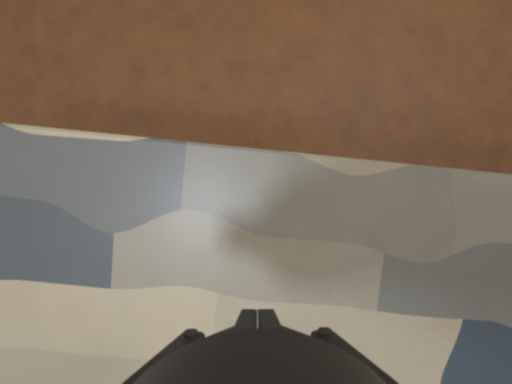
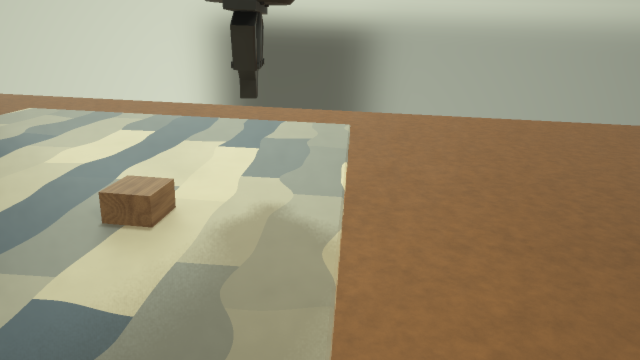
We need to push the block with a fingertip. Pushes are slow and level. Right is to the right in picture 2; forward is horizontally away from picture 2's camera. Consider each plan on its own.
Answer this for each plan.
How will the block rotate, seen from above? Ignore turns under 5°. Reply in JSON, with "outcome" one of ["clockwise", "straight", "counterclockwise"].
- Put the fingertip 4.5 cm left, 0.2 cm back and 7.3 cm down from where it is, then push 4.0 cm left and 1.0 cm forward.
{"outcome": "counterclockwise"}
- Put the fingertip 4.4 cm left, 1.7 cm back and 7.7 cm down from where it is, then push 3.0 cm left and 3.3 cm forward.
{"outcome": "counterclockwise"}
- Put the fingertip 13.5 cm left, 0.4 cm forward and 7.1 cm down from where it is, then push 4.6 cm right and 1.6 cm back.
{"outcome": "counterclockwise"}
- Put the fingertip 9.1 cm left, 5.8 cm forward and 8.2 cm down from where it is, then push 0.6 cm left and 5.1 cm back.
{"outcome": "counterclockwise"}
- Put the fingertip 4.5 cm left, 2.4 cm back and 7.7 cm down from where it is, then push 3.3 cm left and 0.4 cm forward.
{"outcome": "clockwise"}
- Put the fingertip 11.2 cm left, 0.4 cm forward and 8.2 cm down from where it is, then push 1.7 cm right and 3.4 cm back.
{"outcome": "counterclockwise"}
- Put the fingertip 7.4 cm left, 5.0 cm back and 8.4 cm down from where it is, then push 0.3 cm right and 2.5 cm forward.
{"outcome": "counterclockwise"}
